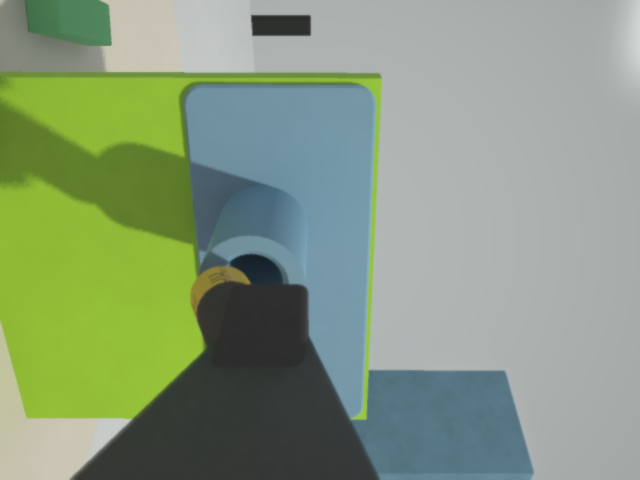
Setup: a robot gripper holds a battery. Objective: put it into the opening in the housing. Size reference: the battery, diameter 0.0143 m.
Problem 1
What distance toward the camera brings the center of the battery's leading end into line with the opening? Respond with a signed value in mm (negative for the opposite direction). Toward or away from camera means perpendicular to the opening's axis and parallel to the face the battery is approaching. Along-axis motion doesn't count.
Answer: 1.8
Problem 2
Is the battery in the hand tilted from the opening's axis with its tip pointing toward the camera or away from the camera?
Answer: Away
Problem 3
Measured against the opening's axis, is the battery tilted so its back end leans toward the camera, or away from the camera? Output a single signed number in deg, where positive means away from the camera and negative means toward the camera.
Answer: -12
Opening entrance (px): (251, 284)
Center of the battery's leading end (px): (220, 294)
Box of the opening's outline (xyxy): [220, 256, 282, 310]
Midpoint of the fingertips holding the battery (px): (272, 374)
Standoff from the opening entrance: 4.8 mm
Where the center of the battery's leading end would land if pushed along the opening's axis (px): (223, 284)
